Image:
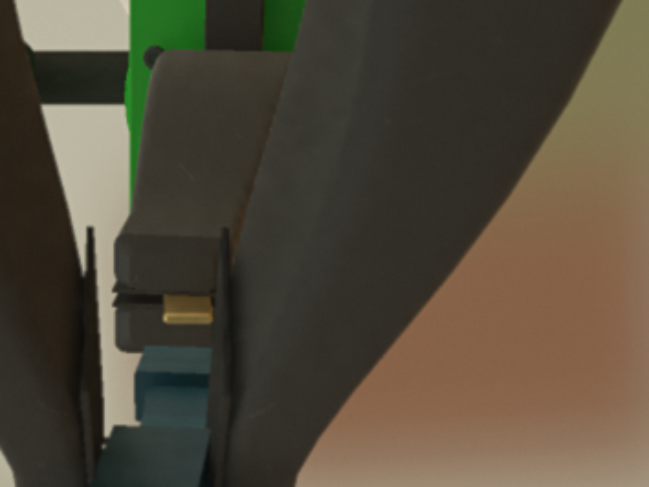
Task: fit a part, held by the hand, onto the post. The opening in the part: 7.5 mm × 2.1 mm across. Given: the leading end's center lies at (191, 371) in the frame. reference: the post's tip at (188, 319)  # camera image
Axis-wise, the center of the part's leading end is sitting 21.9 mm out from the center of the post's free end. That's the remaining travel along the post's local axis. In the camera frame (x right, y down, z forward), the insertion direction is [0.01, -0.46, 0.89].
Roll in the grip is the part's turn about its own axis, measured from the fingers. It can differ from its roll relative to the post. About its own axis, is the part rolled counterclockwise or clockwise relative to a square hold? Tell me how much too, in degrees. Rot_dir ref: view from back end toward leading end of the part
counterclockwise, 1 degree
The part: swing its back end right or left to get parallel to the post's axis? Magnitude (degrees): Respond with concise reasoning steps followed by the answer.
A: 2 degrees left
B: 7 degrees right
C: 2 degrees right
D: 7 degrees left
Leading end at (191, 371)
30 mm back along its center line: (164, 461)
If it were straight, that would be at (195, 466)
The difference has a component of 30.9 px left
At about 9.03 px/mm, that's 30.9 / 9.03 = 3.4 mm
Its back end leans asin(3.4 / 30) = 7° that way, so its leading end points right
Answer: B
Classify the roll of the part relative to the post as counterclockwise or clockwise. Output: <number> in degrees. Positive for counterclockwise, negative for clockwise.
1
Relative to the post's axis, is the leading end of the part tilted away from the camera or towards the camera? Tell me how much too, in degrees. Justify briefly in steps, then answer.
Leading end at (191, 371)
30 mm back along its center line: (164, 461)
If it were straight, that would be at (195, 466)
The difference has a component of 6.1 px towards the camera
At about 8.24 px/mm, that's 6.1 / 8.24 = 0.7 mm
Its back end leans asin(0.7 / 30) = 1° that way, so its leading end points away from the camera
Answer: away, 1 degree
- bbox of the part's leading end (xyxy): [144, 344, 238, 397]
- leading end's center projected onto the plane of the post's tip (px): (188, 317)
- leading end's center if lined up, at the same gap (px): (190, 373)
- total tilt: 7 degrees
